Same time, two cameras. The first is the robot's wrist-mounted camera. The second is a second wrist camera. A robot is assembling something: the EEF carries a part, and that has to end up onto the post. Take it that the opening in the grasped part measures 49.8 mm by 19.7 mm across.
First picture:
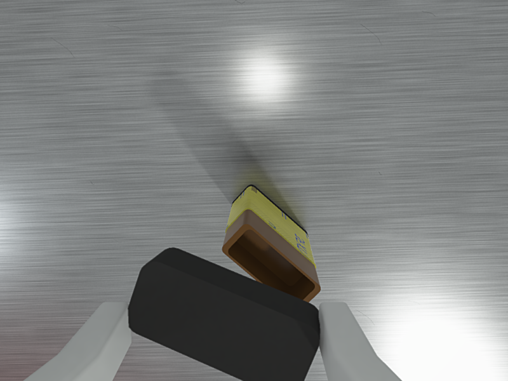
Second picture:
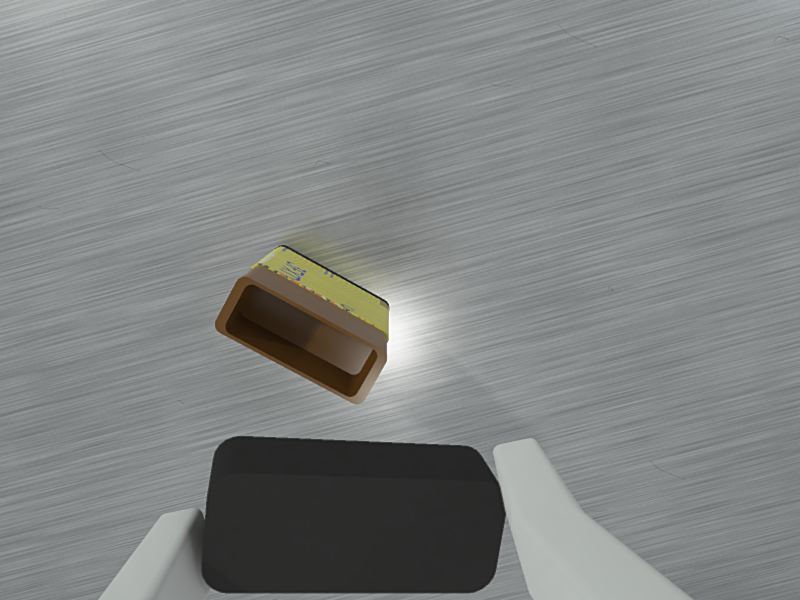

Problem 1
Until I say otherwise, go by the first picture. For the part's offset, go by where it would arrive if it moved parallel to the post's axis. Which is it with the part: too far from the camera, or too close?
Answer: Too close to the camera, 17 mm.

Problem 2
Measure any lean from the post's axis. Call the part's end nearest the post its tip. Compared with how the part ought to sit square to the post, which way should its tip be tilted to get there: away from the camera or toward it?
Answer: Toward it

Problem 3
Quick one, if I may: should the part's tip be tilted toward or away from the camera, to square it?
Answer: Toward

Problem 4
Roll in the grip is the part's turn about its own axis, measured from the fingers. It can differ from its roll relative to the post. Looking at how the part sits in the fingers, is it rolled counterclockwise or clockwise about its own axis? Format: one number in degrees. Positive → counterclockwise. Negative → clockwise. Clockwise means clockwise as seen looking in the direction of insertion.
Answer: -20

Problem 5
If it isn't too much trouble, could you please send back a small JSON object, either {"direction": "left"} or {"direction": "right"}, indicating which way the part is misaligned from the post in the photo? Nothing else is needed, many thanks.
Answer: {"direction": "left"}

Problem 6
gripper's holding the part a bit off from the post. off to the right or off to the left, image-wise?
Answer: to the left

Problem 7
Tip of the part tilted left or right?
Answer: Right

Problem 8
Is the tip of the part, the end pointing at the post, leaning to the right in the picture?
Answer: Yes

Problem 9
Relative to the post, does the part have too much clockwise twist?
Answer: No.
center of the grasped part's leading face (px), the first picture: [231, 307]
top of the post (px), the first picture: [271, 269]
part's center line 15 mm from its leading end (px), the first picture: [219, 329]
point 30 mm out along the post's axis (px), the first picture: [272, 299]
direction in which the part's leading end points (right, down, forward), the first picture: [0.17, -0.14, 0.98]
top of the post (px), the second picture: [301, 341]
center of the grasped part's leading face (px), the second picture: [349, 493]
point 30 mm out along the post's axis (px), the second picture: [287, 371]
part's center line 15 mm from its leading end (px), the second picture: [359, 536]
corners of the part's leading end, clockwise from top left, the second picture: [214, 433], [487, 445], [470, 547], [206, 544]
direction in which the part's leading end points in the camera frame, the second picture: [-0.18, -0.24, 0.95]
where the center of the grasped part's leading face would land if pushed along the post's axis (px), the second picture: [361, 387]
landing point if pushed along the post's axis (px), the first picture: [242, 233]
